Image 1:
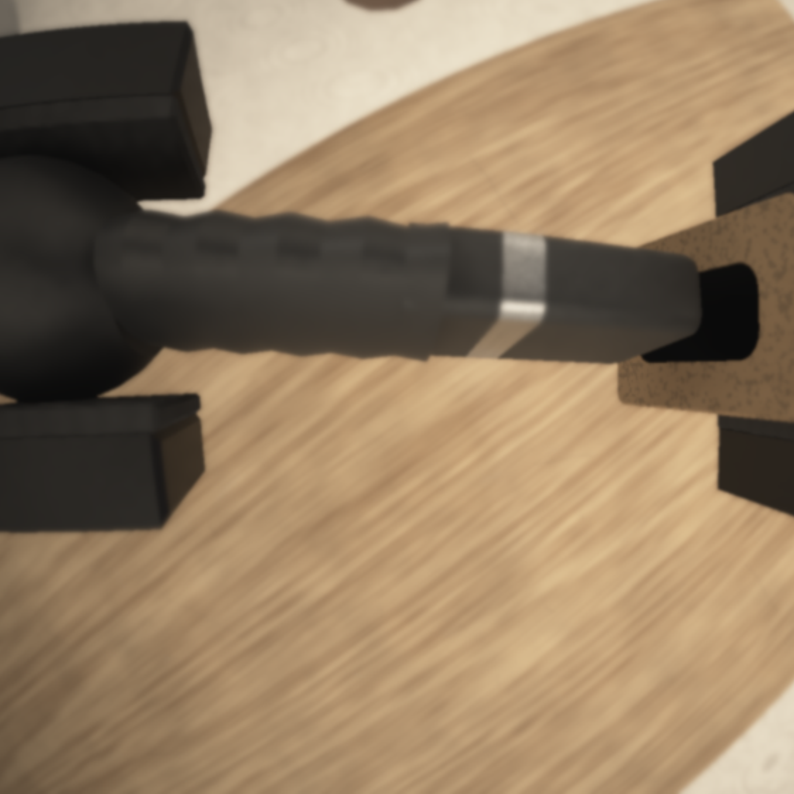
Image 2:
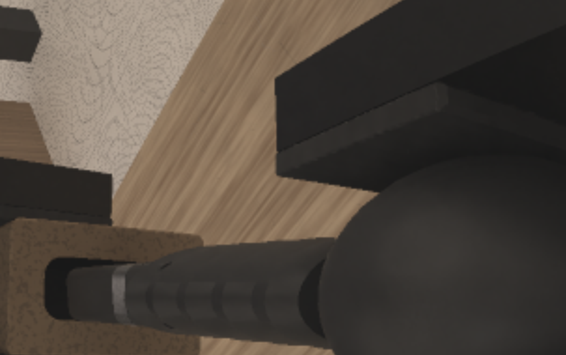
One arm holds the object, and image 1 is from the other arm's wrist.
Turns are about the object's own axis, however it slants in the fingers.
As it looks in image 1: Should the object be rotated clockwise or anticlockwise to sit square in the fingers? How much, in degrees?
clockwise, 9.0°
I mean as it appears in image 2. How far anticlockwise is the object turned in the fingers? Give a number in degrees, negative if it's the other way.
9.0
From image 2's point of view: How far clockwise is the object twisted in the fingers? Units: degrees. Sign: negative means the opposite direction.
-9.0
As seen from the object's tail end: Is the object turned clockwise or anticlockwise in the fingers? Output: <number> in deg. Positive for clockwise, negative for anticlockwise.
-9.0
